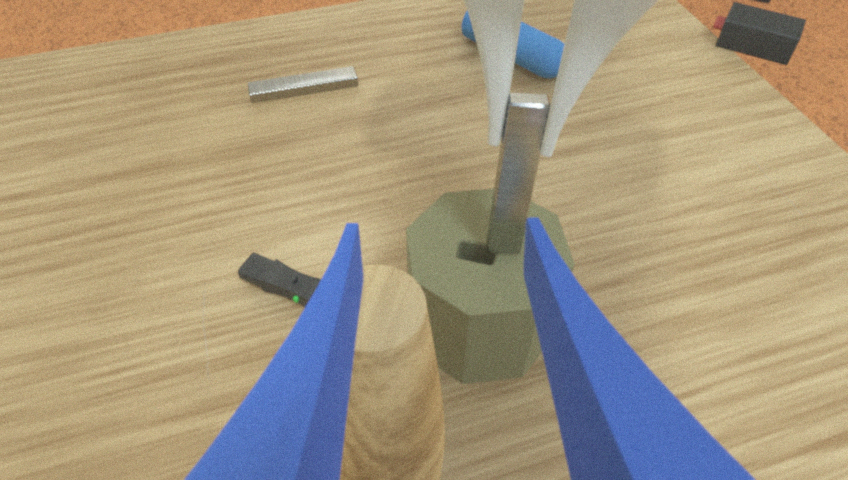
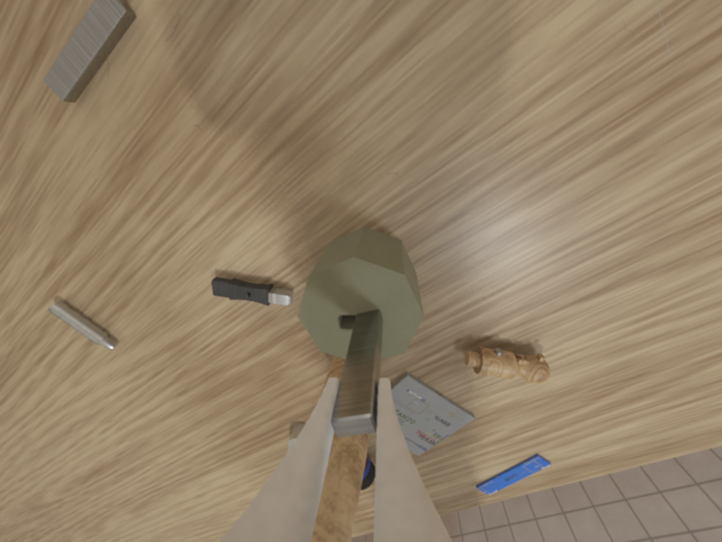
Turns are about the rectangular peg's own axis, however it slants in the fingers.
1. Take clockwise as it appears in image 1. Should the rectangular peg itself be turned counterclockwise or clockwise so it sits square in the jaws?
Clockwise

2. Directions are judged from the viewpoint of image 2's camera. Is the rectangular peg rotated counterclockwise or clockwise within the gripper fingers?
Counterclockwise

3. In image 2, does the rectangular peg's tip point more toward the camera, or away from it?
Away

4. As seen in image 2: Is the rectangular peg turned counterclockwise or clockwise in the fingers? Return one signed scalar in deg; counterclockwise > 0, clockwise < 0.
+13

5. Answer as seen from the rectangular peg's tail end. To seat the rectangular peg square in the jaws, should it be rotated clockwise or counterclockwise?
Clockwise
